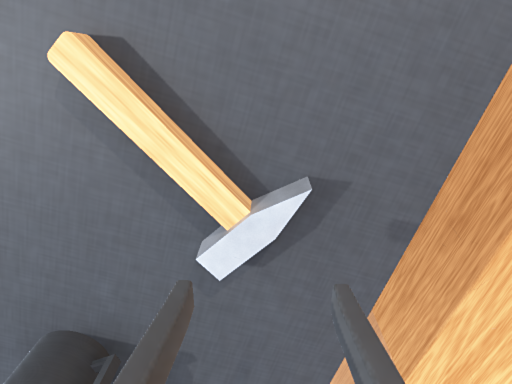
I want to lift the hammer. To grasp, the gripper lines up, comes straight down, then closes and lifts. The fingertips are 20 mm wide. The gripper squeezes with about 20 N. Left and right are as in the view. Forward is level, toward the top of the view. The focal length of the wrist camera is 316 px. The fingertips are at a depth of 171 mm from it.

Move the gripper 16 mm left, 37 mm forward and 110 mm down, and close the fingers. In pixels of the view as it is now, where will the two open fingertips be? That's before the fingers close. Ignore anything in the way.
(198, 167) and (290, 169)

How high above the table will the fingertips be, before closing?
8 mm

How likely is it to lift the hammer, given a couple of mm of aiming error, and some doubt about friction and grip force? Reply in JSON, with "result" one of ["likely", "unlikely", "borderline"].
{"result": "unlikely"}
